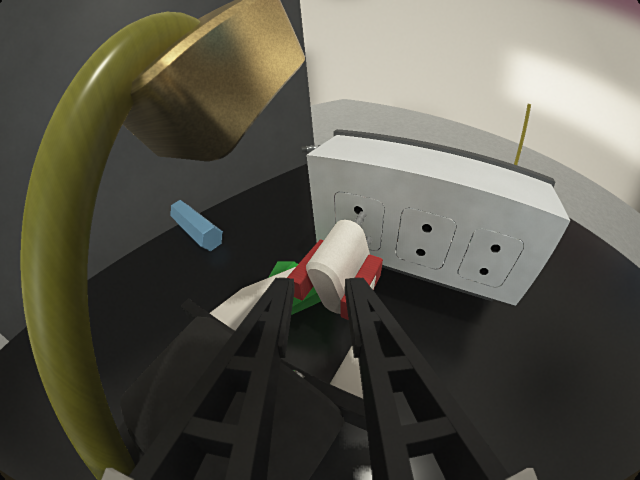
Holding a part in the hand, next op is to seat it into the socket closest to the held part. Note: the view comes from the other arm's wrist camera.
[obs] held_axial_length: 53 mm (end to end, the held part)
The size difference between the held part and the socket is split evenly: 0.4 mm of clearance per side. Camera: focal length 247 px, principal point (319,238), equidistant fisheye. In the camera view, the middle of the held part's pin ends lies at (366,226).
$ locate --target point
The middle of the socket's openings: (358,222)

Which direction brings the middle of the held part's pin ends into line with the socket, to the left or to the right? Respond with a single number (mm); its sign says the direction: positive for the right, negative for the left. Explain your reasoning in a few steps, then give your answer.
Leading end at (366,226), socket at (358,222)
Gap along the axis ≈ 2.3 mm
Pushed straight in, it lands at (367,224)
Its miss has a component of 9.1 px to the right
Scale that way ≈ 1.6 px/mm
Offset = 9.1 / 1.6 = 5.7 mm
Answer: -5.7

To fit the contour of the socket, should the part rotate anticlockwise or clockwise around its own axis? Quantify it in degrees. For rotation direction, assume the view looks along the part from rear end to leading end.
clockwise, 14°

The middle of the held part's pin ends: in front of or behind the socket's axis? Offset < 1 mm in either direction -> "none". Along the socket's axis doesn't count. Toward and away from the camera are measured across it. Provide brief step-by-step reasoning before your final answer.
Leading end at (366,226), socket at (358,222)
Gap along the axis ≈ 2.3 mm
Pushed straight in, it lands at (367,224)
Its miss has a component of 4.0 px toward the viewer
Scale that way ≈ 1.19 px/mm
Offset = 4.0 / 1.19 = 3.4 mm
Answer: in front

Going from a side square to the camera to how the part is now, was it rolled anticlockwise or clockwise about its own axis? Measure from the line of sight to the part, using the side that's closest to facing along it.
anticlockwise

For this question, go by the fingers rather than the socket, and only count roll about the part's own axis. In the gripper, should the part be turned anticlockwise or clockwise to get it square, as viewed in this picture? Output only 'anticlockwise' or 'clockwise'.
clockwise

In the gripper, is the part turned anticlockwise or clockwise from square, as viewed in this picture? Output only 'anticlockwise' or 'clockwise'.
anticlockwise

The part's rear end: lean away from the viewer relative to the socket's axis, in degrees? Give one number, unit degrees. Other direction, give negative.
3

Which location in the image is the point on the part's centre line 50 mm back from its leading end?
(329,289)

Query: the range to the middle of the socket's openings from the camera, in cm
15.6 cm

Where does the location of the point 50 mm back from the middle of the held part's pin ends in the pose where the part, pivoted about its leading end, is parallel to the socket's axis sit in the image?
(328,285)

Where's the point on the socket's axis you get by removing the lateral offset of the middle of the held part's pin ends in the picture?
(356,224)

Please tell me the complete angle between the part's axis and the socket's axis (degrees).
3°

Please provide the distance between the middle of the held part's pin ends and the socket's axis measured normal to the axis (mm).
6.6 mm
